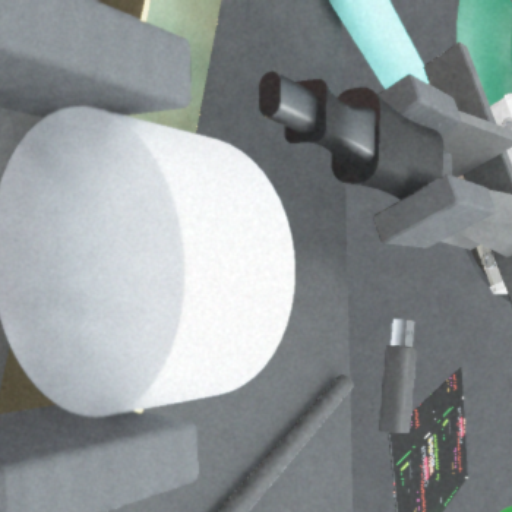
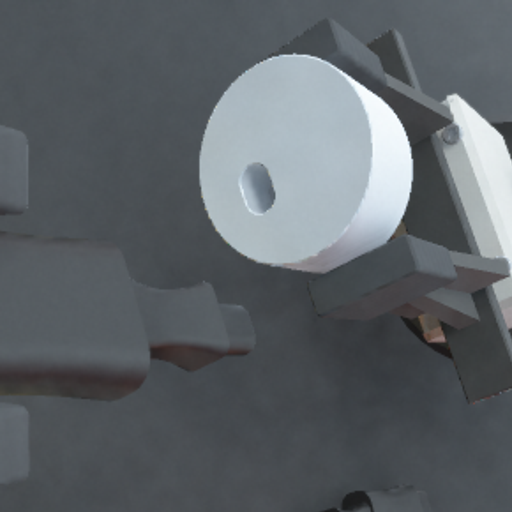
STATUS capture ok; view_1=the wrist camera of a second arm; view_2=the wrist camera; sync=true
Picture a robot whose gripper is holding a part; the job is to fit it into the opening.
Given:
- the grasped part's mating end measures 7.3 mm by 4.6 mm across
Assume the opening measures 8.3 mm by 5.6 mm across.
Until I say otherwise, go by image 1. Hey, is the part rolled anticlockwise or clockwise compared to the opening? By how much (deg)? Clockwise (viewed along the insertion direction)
clockwise, 1°
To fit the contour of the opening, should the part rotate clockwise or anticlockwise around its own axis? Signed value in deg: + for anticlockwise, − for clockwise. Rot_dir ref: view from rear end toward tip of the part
1
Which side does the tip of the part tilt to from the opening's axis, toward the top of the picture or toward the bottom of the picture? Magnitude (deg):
up, 3°
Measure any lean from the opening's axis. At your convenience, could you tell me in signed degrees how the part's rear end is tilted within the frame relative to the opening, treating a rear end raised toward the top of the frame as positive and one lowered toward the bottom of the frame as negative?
-3°
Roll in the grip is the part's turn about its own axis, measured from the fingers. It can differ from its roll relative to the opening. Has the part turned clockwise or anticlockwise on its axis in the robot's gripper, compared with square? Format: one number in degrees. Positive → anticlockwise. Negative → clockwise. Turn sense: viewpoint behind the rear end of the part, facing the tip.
24
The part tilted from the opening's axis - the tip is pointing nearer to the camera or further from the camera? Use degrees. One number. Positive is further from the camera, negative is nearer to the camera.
-2
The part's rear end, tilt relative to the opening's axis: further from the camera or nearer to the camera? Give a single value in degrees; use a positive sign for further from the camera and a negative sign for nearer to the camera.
2
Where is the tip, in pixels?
(269, 94)
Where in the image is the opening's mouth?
(165, 253)
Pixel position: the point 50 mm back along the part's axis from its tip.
(415, 164)
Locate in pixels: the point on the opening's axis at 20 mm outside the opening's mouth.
(270, 259)
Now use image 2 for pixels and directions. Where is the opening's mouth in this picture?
(257, 188)
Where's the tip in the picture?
(240, 330)
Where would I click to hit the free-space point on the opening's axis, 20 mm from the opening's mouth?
(180, 163)
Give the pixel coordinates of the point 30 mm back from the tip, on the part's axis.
(66, 317)
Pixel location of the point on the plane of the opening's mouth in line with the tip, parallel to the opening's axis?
(308, 332)
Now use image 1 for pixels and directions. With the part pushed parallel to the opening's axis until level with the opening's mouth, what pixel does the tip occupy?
(162, 53)
